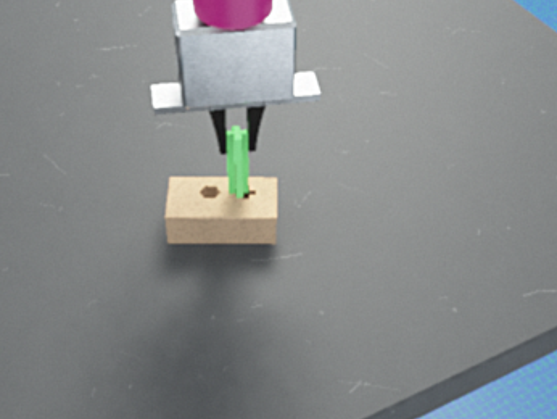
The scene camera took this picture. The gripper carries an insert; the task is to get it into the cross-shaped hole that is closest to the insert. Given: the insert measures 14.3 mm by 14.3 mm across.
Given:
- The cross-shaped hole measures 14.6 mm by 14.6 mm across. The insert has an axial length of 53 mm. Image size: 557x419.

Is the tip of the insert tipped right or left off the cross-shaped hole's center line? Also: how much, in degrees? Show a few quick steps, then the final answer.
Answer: Tip at [238, 191]
50 mm back along its center line: [236, 136]
If it were straight, that would be at [236, 136]
The difference has a component of 0.0 px right
At about 1.49 px/mm, that's 0.0 / 1.49 = 0.0 mm
Its back end leans asin(0.0 / 50) = 0° that way
Final answer: 0°

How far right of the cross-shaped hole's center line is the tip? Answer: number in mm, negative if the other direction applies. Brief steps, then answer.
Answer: Tip at [238, 191], cross-shaped hole at [245, 192]
Gap along the axis ≈ 0.1 mm
Pushed straight in, it lands at [238, 192]
Its miss has a component of 7.4 px left
Scale that way ≈ 1.41 px/mm
Offset = 7.4 / 1.41 = 5.2 mm
Final answer: -5.2

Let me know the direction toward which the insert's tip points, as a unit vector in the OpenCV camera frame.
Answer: [-0.02, 0.68, 0.74]

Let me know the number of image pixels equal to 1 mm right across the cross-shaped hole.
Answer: 1.4
